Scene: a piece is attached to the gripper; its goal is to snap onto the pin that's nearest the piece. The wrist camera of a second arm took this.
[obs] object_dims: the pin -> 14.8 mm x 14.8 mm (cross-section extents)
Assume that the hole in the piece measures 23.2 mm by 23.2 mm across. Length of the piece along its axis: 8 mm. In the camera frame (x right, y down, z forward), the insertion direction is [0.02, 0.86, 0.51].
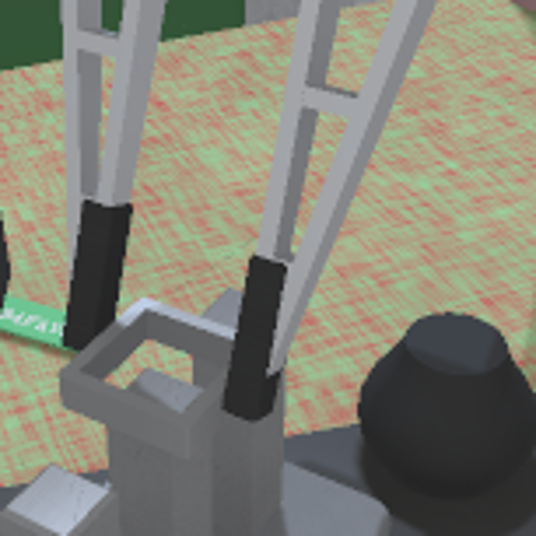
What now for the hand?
It's lined up and straight, so push it straight on.

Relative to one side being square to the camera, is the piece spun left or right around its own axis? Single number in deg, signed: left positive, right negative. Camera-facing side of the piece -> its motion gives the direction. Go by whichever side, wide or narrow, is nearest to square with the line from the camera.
34

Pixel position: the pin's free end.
[158, 396]

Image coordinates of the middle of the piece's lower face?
[164, 389]

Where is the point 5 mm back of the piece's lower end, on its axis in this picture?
[164, 368]

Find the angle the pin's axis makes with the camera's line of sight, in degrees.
50 degrees

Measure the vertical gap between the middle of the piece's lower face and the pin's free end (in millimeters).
0 mm

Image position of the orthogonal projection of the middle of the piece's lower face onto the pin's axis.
[158, 395]
